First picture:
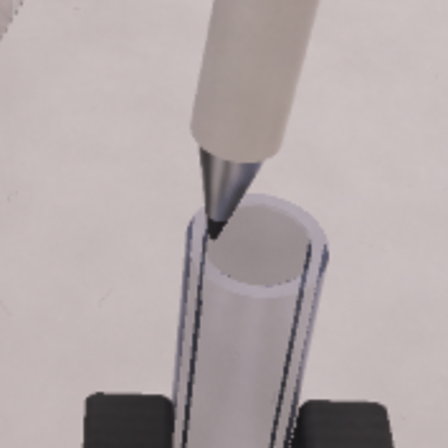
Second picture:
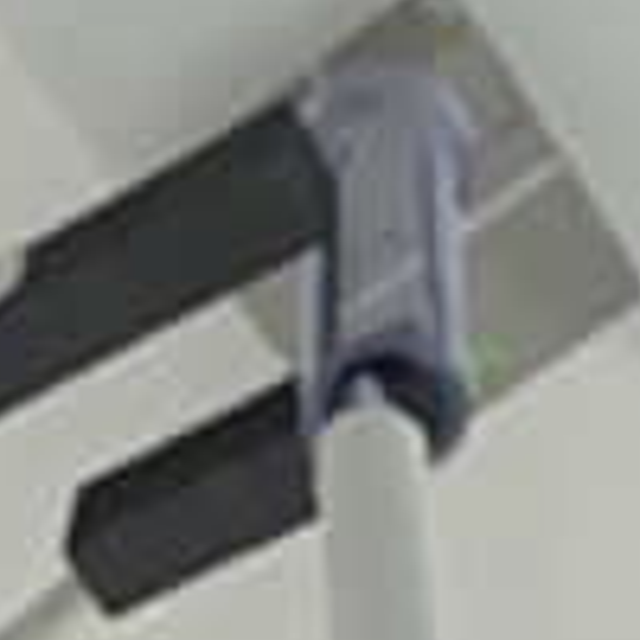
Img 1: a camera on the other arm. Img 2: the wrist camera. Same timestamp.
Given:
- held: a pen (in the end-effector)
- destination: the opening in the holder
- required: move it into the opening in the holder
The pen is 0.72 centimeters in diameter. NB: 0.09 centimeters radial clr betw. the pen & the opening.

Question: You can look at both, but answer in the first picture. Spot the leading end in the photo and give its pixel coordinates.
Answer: (212, 236)
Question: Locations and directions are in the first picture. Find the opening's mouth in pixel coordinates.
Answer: (257, 242)
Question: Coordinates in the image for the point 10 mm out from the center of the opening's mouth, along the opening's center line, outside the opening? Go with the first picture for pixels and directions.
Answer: (270, 151)
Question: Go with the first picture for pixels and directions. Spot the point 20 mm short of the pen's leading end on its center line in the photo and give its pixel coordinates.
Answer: (257, 40)
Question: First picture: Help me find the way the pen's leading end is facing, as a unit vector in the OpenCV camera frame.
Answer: [-0.10, 0.78, 0.62]
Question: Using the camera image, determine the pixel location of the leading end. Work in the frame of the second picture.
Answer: (363, 370)
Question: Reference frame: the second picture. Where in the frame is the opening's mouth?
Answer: (385, 414)
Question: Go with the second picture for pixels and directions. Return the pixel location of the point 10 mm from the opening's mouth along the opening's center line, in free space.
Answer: (386, 479)
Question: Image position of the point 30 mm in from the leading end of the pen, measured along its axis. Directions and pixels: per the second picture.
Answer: (384, 610)
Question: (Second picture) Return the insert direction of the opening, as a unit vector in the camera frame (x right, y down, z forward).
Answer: [0.07, -0.61, 0.79]
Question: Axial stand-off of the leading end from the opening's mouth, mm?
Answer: 0.2 mm
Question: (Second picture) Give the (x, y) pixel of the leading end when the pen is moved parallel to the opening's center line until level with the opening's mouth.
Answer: (363, 369)
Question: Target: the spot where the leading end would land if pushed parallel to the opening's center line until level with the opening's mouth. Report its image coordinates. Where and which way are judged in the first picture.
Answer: (212, 238)
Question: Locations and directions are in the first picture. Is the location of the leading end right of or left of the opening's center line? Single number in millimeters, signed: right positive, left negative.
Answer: -3.7
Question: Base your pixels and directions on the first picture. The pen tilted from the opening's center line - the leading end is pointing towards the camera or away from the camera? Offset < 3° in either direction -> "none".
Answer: none
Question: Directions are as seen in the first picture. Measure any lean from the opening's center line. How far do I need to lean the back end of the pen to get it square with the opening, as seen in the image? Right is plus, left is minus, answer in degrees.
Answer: -4°
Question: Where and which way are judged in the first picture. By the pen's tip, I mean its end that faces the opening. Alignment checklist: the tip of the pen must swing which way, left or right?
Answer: right
